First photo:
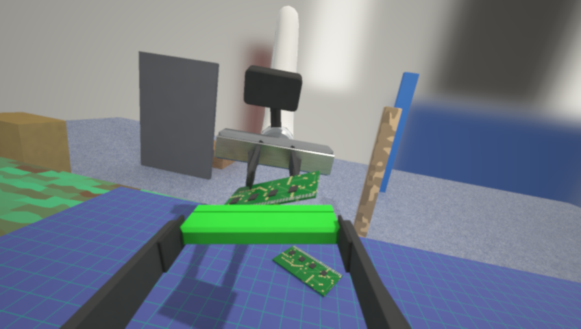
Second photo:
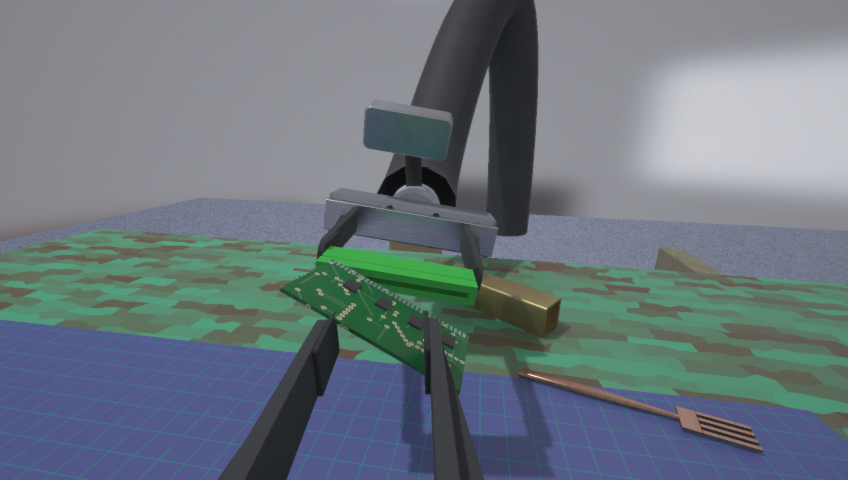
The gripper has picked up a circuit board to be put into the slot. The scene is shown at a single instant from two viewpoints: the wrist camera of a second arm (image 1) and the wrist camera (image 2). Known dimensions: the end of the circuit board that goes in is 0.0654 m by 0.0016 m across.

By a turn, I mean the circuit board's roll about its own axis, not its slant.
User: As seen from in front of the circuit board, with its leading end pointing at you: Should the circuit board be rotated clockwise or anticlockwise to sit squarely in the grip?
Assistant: Clockwise
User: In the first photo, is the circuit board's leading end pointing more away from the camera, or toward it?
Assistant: Toward
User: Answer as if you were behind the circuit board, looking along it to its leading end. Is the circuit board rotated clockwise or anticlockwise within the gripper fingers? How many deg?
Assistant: 28° clockwise
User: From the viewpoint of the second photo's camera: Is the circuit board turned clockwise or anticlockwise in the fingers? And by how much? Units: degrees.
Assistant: 28° clockwise
